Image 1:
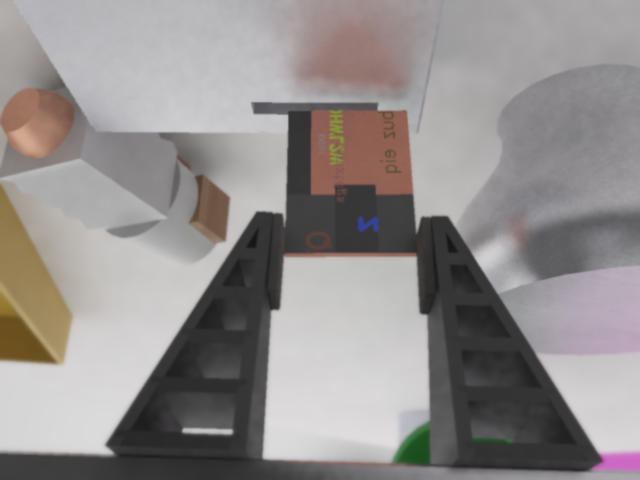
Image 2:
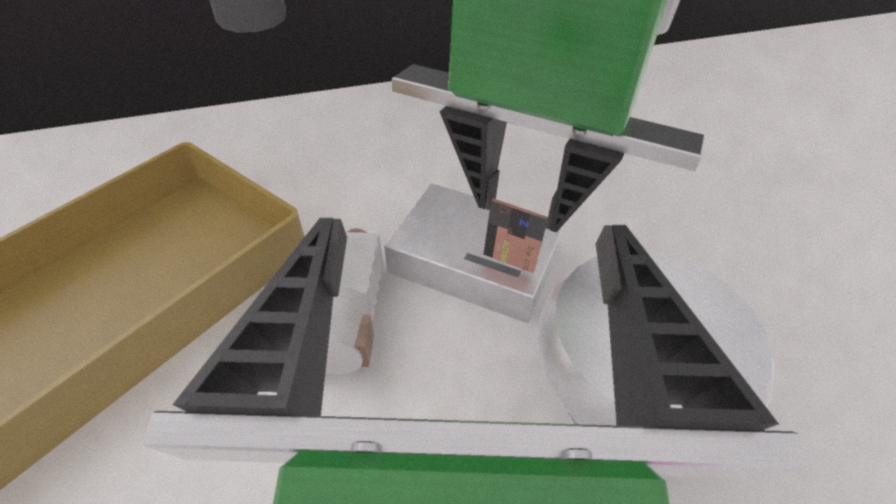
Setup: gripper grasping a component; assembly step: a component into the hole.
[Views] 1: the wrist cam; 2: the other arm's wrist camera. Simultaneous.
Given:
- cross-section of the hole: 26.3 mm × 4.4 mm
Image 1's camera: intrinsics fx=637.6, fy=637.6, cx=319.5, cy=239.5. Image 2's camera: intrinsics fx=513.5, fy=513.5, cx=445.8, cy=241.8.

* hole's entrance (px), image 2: (492, 264)
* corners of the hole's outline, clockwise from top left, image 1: (250, 102), (378, 102), (377, 115), (253, 114)
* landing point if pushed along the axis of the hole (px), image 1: (347, 102)
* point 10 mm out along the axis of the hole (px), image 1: (313, 149)
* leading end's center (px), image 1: (347, 113)
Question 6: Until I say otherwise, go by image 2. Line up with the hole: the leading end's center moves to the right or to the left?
left
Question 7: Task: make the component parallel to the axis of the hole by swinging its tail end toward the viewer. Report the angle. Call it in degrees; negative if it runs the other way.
2
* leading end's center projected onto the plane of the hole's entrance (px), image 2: (508, 266)
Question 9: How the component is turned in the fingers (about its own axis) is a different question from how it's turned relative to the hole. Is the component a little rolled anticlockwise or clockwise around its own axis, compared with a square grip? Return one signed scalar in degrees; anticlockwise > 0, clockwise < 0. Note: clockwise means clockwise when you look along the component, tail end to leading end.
0
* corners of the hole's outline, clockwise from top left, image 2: (467, 252), (521, 270), (518, 277), (463, 259)
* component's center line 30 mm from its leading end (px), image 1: (350, 245)
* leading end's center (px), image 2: (508, 262)
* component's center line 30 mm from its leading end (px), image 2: (518, 212)
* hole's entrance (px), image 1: (314, 108)
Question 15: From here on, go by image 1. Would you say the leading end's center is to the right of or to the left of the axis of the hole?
right
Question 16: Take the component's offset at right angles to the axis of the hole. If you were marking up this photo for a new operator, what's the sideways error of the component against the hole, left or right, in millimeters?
Right, 6.8 mm
